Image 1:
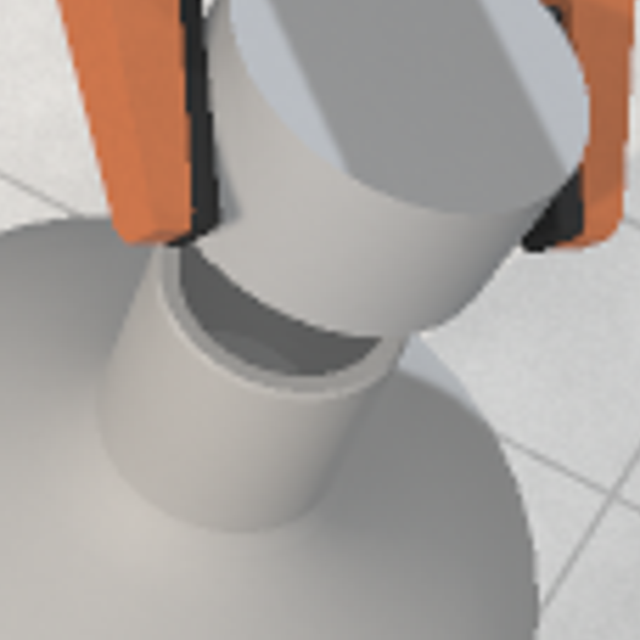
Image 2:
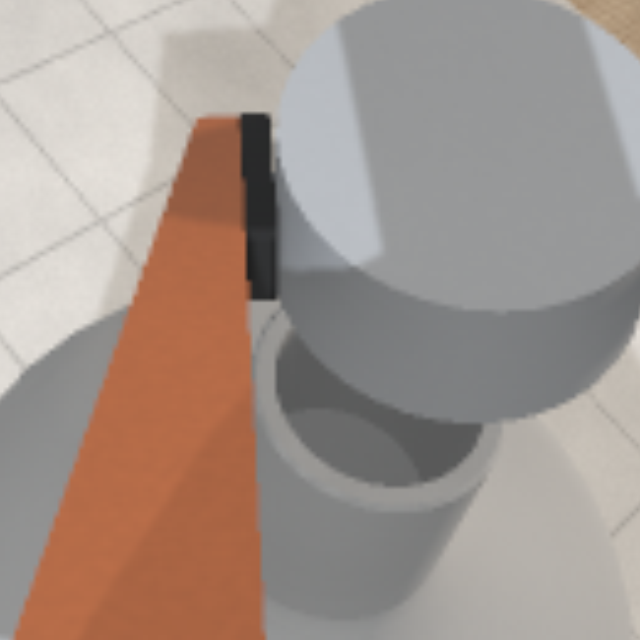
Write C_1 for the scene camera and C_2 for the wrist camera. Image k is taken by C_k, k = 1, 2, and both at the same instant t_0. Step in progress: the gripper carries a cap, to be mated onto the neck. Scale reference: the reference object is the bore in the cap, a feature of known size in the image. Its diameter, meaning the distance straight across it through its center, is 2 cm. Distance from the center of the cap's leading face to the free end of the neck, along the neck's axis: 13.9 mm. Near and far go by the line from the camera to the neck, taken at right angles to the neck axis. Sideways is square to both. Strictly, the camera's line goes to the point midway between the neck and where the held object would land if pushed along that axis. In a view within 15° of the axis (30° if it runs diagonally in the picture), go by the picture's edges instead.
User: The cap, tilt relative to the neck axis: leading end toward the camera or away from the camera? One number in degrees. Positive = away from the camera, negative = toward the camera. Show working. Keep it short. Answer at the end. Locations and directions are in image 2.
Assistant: Leading end at [456, 256]
10 mm back along its center line: [473, 166]
If it were straight, that would be at [498, 166]
The difference has a component of 9.3 px toward the camera
At about 12.41 px/mm, that's 9.3 / 12.41 = 0.7 mm
Its tail end leans asin(0.7 / 10) = 4° that way, so its leading end points away from the camera
Answer: 4
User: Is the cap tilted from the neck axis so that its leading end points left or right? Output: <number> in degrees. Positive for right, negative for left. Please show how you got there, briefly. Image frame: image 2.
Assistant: Leading end at [456, 256]
10 mm back along its center line: [473, 166]
If it were straight, that would be at [498, 166]
The difference has a component of 23.0 px left
At about 16.57 px/mm, that's 23.0 / 16.57 = 1.4 mm
Its tail end leans asin(1.4 / 10) = 8° that way, so its leading end points right
Answer: 8
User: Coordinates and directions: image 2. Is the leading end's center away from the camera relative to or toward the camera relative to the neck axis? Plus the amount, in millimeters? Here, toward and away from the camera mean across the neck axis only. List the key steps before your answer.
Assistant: Image 2: leading end at [456, 256], neck at [380, 386]
Image 1: leading end at [323, 184], neck at [285, 283]
Let g be the gap along the axis, d the offset away from image 2's camera, and s the offset to the right in image 2
s ≈ 1.0 mm
In image 2 it looks 9.7 mm out along the axis: 0.55 g + 0.84 d - 0.01 s = 9.7
In image 1 it looks 6.8 mm out along the axis: 0.63 g - 0.76 d - 0.15 s = 6.8
Solving: g = 14.0 mm, d = 2.4 mm
Answer: Away, 2.4 mm
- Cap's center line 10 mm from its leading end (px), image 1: [391, 86]
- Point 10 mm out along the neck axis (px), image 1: [326, 196]
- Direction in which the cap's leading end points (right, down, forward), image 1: [-0.35, 0.52, 0.78]
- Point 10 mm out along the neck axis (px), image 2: [415, 310]
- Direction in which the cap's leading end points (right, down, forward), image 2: [0.00, 0.68, 0.74]
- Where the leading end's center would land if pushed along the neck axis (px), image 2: [405, 366]
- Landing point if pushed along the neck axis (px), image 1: [266, 308]
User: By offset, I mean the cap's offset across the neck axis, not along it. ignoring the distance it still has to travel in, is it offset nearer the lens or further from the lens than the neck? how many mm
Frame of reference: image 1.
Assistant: nearer the lens, 2.6 mm
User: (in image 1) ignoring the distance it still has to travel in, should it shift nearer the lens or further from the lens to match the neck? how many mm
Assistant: further from the lens, 2.6 mm
